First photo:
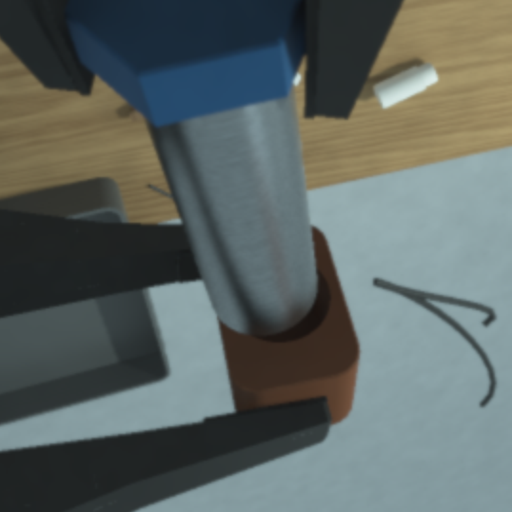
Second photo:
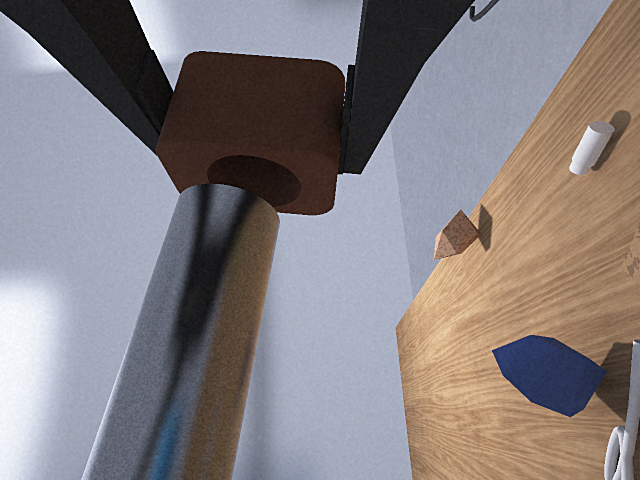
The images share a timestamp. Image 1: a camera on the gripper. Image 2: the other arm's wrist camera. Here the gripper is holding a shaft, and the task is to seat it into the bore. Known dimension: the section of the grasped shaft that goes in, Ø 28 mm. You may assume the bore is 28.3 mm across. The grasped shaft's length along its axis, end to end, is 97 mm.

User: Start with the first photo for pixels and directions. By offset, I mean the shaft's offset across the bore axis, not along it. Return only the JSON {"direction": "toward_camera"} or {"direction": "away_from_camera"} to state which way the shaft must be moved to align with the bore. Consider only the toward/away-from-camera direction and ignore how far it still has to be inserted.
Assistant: {"direction": "away_from_camera"}
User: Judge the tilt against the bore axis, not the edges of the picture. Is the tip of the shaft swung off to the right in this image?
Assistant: Yes.
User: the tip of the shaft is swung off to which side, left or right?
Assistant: right
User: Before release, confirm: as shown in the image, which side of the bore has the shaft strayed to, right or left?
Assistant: Left
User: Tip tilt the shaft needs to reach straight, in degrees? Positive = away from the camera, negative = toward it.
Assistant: -2°
